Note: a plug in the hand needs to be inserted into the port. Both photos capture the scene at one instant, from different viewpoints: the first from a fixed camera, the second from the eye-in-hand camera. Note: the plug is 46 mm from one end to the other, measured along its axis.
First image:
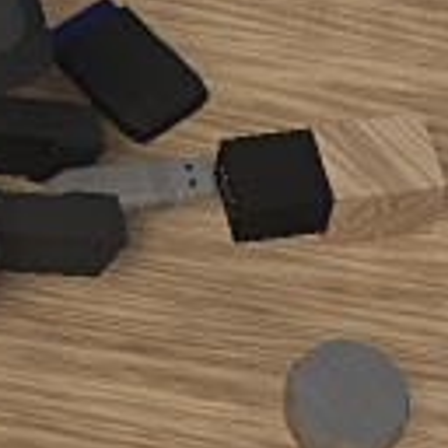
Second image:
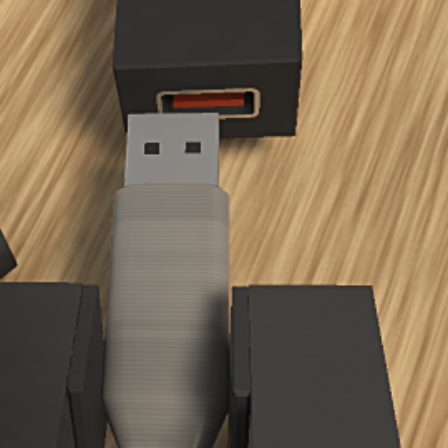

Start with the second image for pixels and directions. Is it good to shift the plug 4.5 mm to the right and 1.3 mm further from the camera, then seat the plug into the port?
Yes. It's already straight, so go ahead.
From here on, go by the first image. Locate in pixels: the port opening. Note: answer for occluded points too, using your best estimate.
[226, 191]
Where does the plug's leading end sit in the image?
[209, 177]
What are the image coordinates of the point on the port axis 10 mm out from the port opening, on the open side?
[192, 196]
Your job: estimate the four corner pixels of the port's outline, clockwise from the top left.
[222, 168], [233, 205], [231, 215], [220, 178]
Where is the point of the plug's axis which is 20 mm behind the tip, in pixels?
[140, 186]
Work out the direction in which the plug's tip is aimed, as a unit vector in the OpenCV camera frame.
[0.99, -0.11, 0.09]
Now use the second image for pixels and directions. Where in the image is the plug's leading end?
[174, 122]
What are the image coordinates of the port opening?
[208, 104]
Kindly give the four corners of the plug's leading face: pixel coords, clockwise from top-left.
[128, 112], [219, 111], [219, 131], [130, 132]
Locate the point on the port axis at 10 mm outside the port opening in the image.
[207, 166]
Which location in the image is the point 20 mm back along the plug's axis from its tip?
[169, 253]
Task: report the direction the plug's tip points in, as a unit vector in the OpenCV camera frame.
[0.06, -0.90, 0.43]
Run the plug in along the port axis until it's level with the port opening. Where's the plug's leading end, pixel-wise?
[174, 98]
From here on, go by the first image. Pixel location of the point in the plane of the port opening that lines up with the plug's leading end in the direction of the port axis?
[223, 175]
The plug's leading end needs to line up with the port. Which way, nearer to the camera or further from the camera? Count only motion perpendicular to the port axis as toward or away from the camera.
nearer
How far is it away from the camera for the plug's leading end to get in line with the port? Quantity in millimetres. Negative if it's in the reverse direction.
-1.0
